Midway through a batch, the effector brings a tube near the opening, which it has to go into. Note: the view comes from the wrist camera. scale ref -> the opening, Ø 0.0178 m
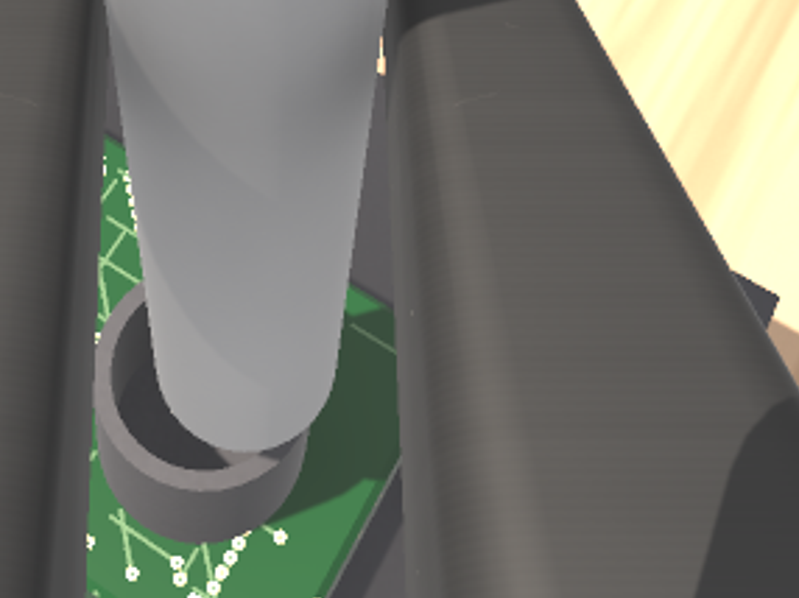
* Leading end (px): (245, 354)
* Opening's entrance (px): (204, 371)
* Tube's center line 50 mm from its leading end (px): (245, 135)
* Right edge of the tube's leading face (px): (336, 361)
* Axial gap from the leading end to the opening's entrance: 8.7 mm
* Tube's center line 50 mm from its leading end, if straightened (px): (271, 90)
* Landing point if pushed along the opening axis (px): (242, 388)

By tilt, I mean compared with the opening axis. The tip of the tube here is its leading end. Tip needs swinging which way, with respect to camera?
Toward the camera.

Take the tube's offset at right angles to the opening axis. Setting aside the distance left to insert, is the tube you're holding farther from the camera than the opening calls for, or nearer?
Nearer

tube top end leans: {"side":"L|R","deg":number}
{"side":"L","deg":1.7}
